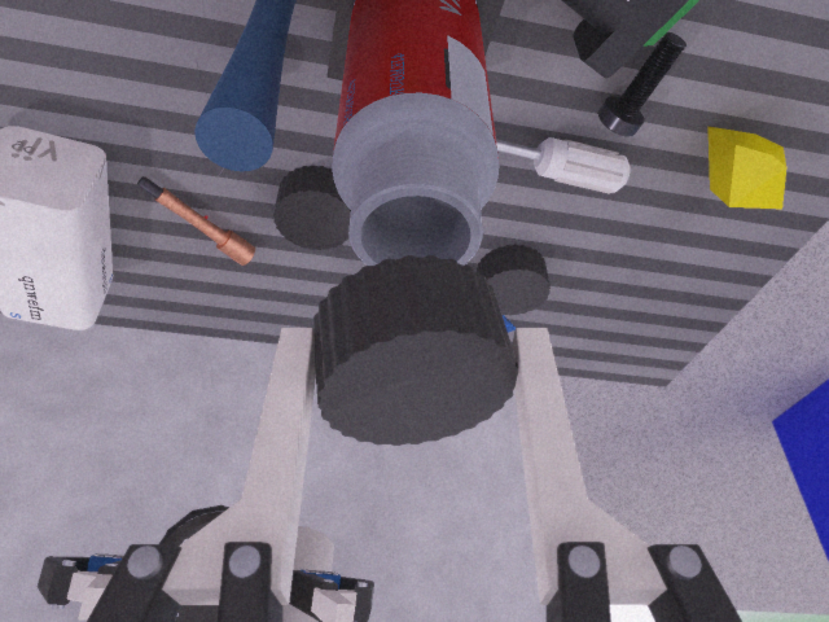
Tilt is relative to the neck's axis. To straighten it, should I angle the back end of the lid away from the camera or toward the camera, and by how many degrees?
Away from the camera, 2 degrees

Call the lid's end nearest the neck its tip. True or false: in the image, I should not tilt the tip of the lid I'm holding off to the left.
True

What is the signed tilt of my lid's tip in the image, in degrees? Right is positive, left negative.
-9°

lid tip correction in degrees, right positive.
9

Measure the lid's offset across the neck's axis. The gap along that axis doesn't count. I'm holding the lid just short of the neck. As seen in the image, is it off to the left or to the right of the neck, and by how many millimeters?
To the left, 2.1 mm

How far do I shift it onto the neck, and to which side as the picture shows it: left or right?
2.1 mm to the right

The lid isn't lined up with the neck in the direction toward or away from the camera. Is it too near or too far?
Too near

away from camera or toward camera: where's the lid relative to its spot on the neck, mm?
toward camera, 3.2 mm

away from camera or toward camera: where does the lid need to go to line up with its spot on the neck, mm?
away from camera, 3.2 mm
